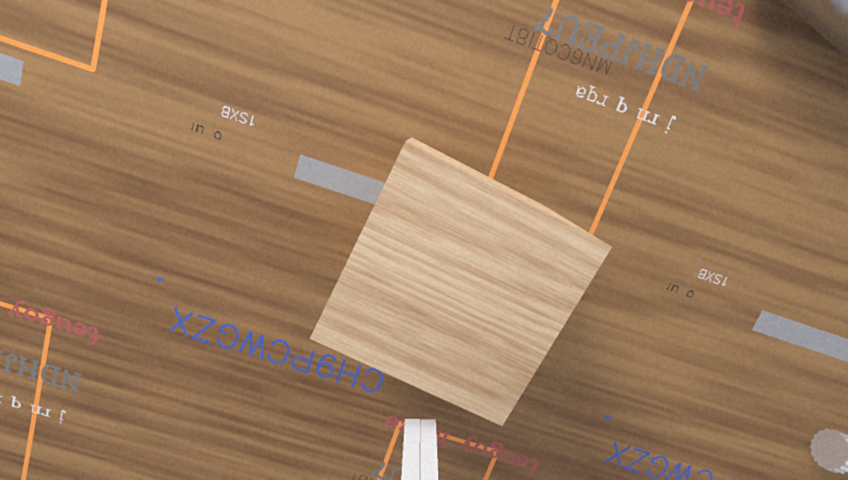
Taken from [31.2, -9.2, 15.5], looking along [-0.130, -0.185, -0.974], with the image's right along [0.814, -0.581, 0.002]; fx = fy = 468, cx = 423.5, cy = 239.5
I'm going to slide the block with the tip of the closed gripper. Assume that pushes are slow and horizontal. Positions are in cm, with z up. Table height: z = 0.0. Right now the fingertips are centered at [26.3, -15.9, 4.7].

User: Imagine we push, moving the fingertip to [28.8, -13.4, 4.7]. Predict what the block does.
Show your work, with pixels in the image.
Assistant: The push goes from [420, 451] to [443, 329].
In the image, it goes mostly up.
The center of mass is at [450, 260]. Projected to the push's height, it's at [454, 281].
The push's line passes through the center of mass.
Pushing up, through the center of mass, slides it with almost no turn.
Answer: It slides along with almost no turn.

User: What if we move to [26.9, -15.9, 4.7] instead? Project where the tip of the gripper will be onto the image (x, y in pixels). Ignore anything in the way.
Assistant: [436, 441]

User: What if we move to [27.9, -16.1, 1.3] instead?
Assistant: [462, 365]
